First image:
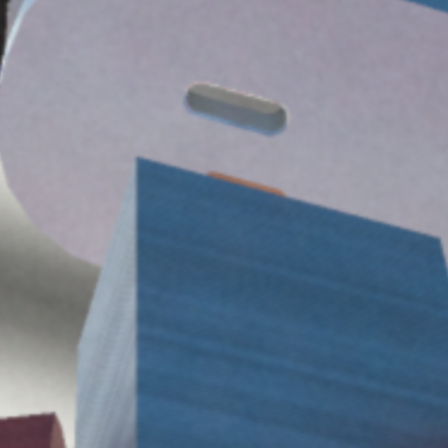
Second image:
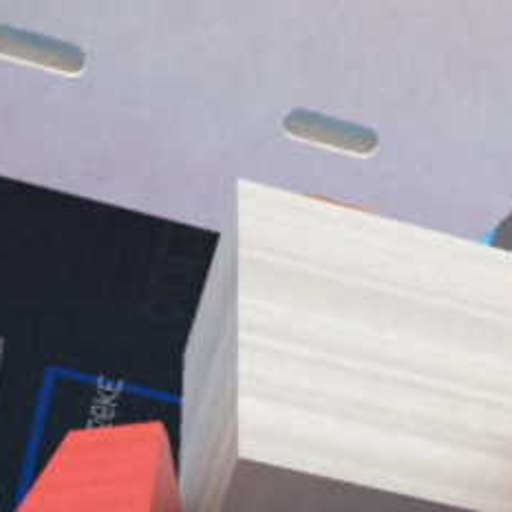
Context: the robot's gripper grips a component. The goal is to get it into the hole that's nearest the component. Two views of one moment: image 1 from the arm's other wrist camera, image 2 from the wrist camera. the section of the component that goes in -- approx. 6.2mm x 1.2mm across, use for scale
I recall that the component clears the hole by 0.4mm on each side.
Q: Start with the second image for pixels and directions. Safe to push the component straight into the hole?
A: Yes. It's lined up and straight, so push it straight in.
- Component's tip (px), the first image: (244, 187)
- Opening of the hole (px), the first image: (236, 109)
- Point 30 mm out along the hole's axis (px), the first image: (260, 374)
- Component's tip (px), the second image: (337, 208)
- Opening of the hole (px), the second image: (331, 133)
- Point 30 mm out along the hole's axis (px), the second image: (354, 376)
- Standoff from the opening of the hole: 10.5 mm
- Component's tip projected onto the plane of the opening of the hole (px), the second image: (330, 135)
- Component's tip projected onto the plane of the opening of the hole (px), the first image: (237, 107)
